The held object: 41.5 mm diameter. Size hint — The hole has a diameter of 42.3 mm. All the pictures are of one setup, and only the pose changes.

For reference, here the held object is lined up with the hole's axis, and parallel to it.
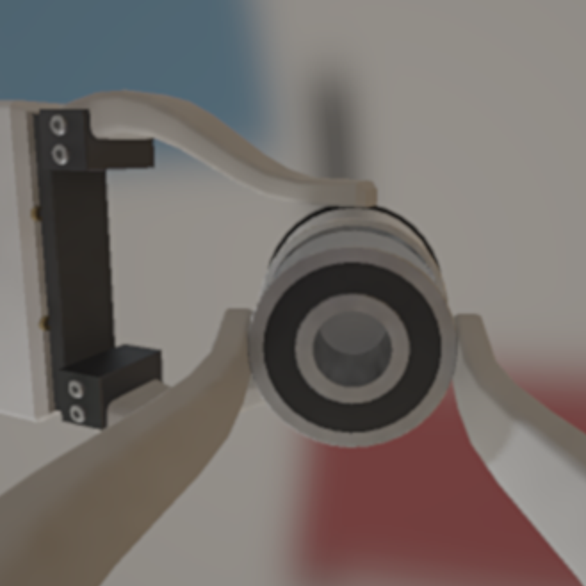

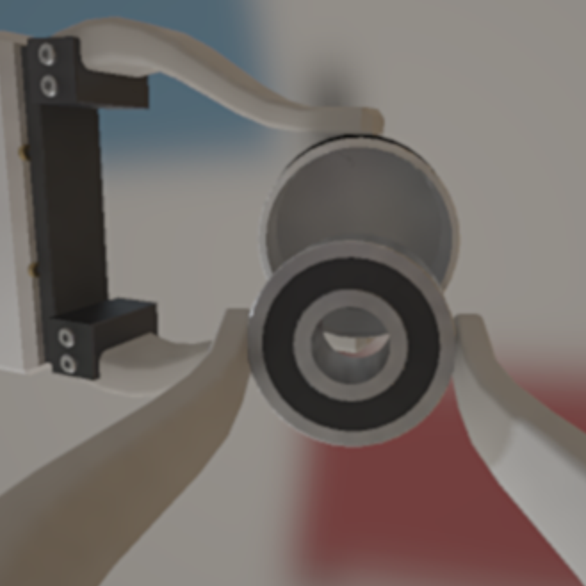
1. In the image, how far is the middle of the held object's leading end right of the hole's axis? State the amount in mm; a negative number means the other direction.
0
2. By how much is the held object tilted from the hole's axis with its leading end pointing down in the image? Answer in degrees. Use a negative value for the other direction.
3.9
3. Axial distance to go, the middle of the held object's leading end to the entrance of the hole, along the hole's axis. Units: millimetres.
Can't tell exactly from nearly end-on: roughly 0 to 7 mm. A look from the side would settle it.

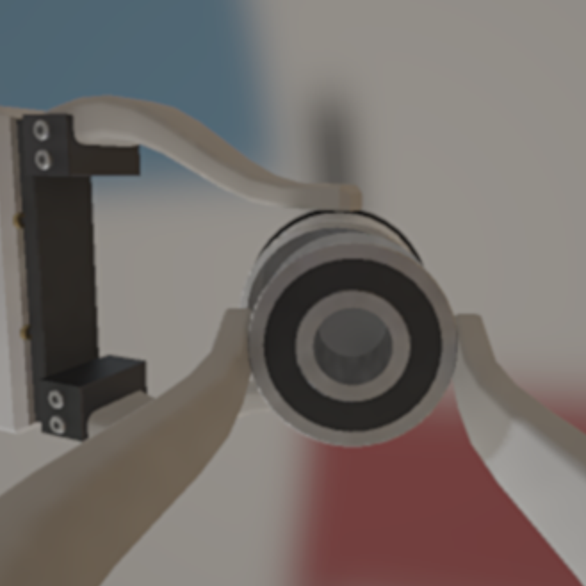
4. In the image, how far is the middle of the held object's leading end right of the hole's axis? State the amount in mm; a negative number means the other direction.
4
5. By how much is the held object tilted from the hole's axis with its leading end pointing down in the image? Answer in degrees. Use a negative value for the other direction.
0.8
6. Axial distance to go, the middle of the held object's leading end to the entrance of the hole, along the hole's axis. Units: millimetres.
Can't tell exactly from nearly end-on: roughly 0 to 10 mm. A look from the side would settle it.
